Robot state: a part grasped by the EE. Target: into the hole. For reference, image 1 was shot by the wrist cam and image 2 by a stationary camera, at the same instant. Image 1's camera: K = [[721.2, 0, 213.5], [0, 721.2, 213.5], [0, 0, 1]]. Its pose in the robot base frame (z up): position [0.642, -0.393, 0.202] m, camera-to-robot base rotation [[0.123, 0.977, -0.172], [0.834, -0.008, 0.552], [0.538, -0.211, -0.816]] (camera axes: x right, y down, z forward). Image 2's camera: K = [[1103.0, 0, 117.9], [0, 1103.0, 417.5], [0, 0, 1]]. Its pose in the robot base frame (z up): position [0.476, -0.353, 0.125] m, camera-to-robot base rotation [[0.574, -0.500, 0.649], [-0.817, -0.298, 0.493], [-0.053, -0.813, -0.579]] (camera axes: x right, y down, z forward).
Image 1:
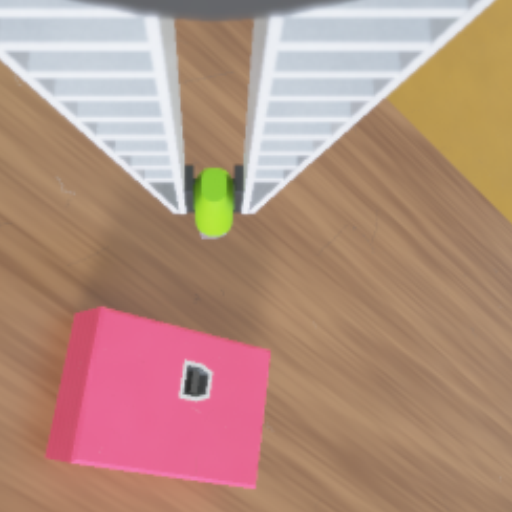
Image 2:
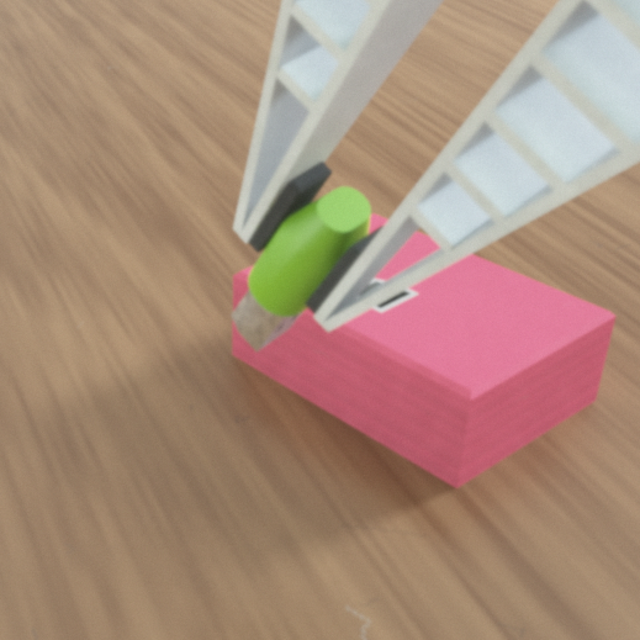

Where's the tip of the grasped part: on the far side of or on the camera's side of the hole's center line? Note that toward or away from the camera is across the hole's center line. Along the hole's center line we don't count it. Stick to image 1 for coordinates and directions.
Far side

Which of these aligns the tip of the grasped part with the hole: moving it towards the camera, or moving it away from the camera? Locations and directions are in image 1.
Towards

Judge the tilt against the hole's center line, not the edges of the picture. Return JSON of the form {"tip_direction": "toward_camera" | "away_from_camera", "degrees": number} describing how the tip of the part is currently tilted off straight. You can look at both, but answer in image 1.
{"tip_direction": "away_from_camera", "degrees": 31}

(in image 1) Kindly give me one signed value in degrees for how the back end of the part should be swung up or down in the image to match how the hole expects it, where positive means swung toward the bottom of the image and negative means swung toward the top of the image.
+13°

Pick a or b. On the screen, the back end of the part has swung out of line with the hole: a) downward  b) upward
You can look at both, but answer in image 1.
b

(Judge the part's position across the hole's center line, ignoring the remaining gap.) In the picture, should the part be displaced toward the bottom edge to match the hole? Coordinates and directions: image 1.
Yes

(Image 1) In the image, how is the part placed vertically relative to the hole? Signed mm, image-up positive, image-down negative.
+42.4 mm
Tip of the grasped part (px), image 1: (214, 225)
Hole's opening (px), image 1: (196, 381)
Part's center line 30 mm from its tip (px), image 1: (214, 185)
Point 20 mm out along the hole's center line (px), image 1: (235, 380)
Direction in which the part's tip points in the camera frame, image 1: [0.00, 0.34, 0.94]
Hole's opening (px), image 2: (380, 293)
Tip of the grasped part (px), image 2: (257, 324)
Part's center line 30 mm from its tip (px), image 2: (342, 211)
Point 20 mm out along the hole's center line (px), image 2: (389, 196)
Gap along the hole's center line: 14.4 mm
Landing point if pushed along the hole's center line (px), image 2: (255, 398)
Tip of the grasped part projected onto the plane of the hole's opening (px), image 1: (188, 235)
